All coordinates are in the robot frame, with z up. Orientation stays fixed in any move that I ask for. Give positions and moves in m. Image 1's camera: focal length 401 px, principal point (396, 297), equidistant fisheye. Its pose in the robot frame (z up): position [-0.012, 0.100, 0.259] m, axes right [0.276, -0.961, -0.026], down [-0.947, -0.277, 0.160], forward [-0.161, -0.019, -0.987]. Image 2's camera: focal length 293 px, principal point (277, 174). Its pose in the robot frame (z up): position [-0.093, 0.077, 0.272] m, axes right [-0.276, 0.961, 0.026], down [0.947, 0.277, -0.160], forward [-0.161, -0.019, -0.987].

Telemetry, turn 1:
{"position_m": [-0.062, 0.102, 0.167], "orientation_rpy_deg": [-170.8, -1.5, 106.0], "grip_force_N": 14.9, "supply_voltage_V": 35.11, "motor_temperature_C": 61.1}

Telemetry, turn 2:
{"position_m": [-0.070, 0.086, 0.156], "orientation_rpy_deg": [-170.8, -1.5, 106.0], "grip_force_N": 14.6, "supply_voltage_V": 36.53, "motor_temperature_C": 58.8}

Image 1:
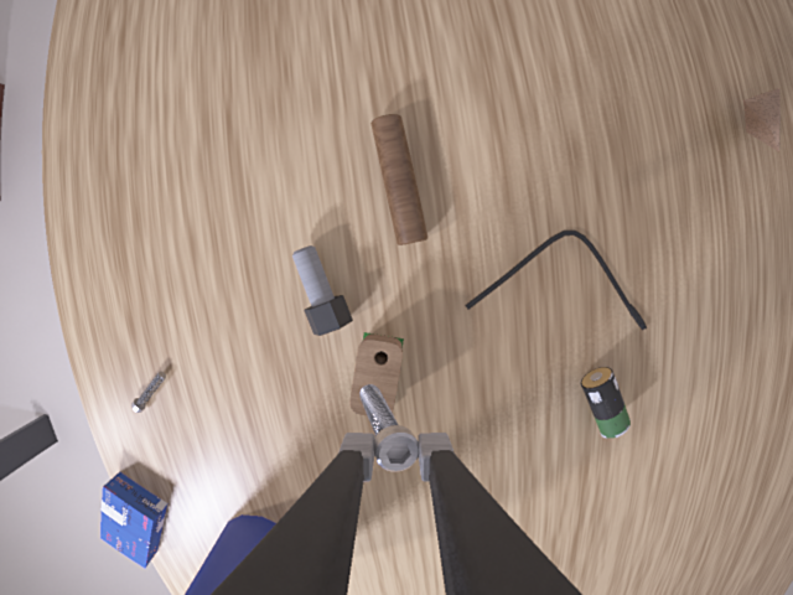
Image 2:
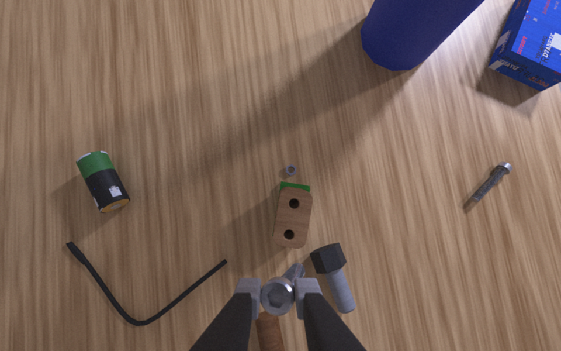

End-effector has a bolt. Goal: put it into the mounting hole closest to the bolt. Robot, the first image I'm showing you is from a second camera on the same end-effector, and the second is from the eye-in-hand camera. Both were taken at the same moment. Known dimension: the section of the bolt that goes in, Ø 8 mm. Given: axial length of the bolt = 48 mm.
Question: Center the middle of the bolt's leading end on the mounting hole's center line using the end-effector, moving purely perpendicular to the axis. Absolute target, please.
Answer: [-0.070, 0.085, 0.156]
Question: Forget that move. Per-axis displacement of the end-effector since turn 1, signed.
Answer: [-0.008, -0.016, -0.011]
